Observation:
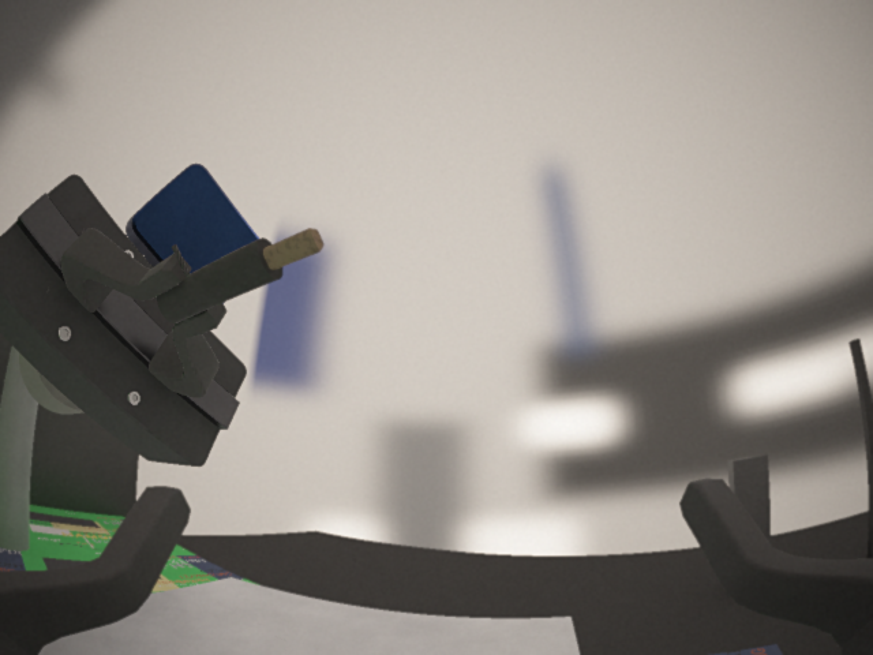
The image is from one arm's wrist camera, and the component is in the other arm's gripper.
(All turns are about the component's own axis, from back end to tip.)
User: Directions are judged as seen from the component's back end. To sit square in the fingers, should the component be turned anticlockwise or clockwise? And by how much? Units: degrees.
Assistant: clockwise, 17.3 degrees
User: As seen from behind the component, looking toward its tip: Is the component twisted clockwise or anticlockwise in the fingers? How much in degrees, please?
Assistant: anticlockwise, 17.3 degrees
